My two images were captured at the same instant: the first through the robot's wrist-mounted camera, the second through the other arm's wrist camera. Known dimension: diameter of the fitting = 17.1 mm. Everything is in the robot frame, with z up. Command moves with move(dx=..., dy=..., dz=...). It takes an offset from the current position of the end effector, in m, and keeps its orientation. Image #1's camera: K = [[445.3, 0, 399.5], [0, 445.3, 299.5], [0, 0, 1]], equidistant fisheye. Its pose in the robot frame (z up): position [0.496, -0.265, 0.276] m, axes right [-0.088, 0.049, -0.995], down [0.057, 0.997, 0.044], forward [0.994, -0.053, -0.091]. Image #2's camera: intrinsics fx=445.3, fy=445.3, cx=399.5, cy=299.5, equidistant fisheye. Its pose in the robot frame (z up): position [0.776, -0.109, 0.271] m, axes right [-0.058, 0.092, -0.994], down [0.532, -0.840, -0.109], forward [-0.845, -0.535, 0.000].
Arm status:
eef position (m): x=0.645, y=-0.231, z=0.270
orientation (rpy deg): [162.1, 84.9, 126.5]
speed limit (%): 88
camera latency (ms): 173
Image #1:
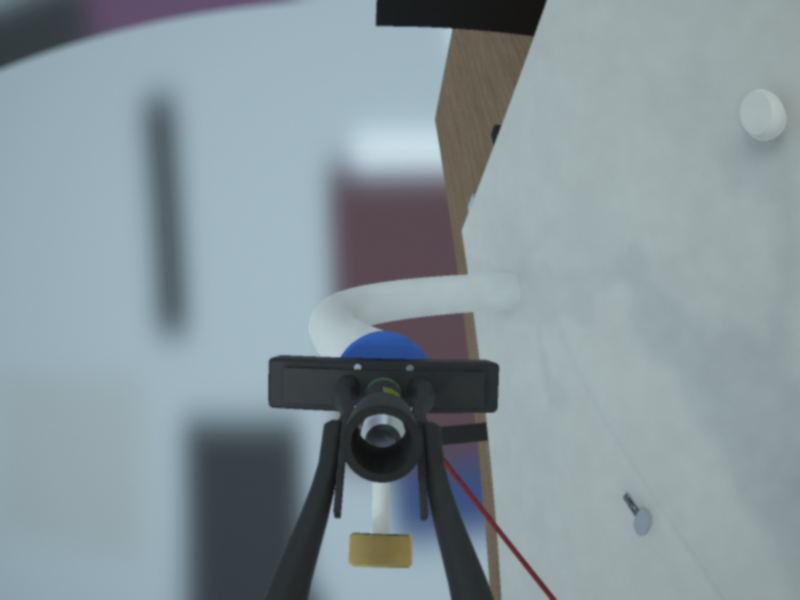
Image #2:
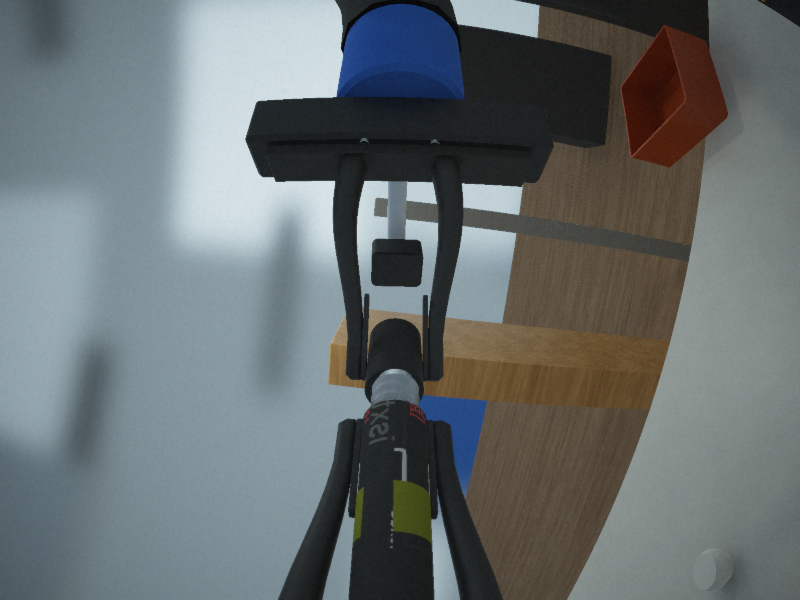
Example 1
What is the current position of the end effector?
x=0.645, y=-0.231, z=0.270
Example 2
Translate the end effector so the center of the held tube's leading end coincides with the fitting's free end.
move(dx=0.003, dy=0.007, dz=0.000)
